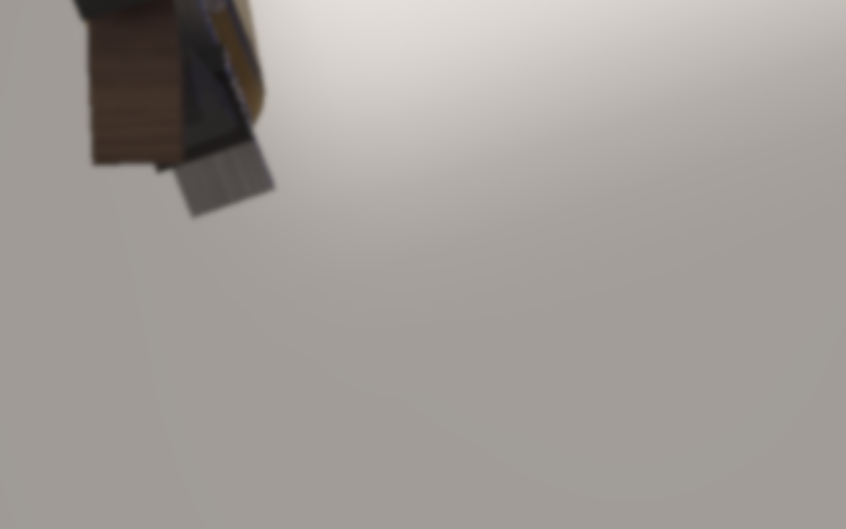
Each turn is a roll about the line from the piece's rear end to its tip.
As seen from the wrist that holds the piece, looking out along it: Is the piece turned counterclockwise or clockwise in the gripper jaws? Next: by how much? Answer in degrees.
Counterclockwise, 18.9°
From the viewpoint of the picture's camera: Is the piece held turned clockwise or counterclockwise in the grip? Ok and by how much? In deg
Clockwise, 18.9°
